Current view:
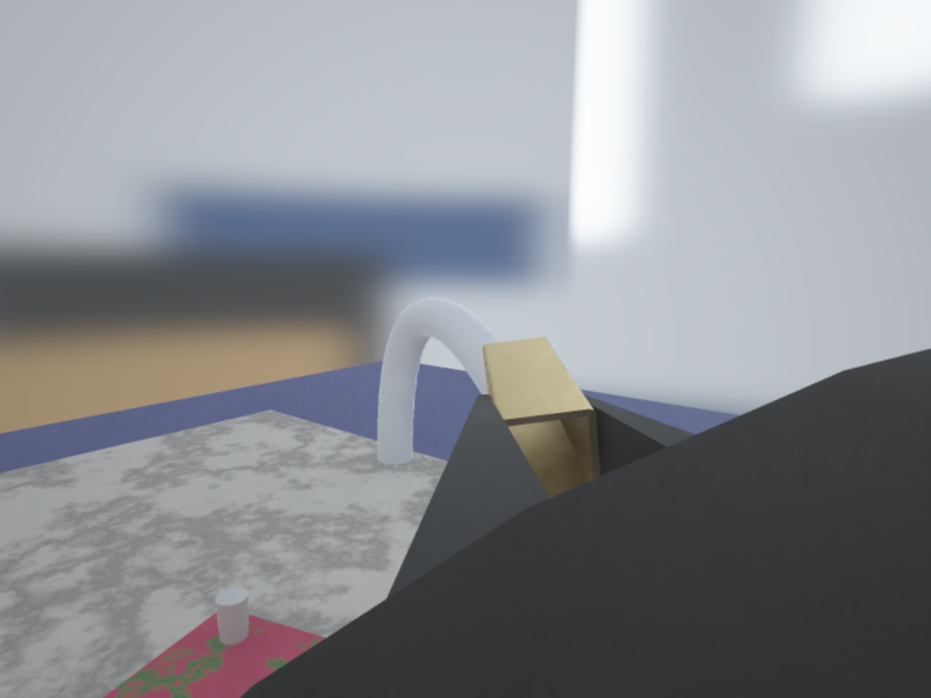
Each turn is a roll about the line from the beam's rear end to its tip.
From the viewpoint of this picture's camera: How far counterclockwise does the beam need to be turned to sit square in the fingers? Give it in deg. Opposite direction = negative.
-8

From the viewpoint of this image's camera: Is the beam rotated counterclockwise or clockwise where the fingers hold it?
Counterclockwise

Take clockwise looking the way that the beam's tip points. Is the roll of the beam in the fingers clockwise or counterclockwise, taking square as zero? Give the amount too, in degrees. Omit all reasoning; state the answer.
Counterclockwise, 8 degrees
